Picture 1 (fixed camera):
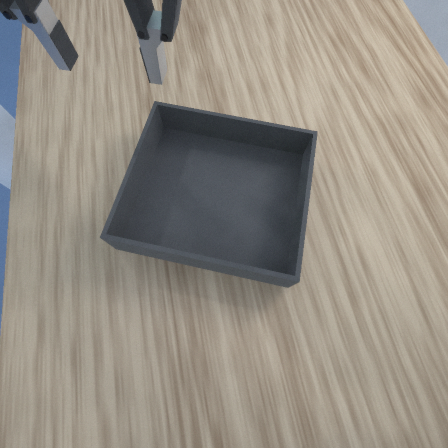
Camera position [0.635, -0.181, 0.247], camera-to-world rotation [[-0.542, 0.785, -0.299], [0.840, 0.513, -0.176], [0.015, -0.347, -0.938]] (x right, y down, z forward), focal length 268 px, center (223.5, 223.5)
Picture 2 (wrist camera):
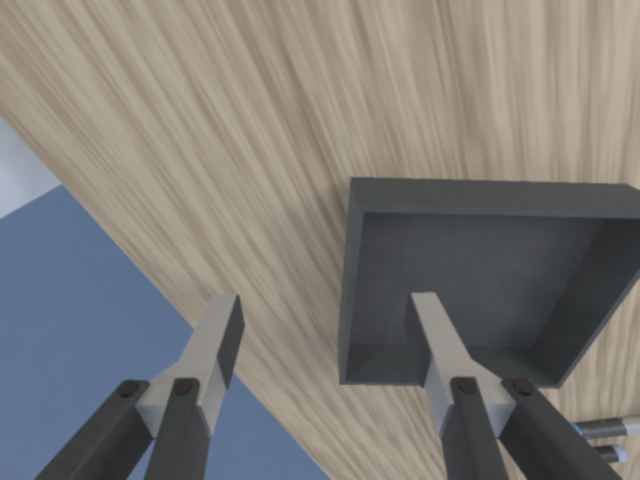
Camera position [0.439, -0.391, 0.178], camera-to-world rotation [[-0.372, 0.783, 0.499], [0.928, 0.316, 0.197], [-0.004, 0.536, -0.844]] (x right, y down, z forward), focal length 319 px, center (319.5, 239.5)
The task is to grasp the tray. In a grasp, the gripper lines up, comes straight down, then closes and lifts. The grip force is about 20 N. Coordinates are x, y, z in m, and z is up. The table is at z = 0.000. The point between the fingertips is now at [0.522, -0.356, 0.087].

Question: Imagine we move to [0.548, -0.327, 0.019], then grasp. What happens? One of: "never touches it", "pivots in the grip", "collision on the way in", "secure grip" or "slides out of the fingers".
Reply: secure grip

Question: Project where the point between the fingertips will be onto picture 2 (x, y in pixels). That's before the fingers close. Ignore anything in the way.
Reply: [350, 272]

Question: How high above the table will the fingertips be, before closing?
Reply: 0.019 m
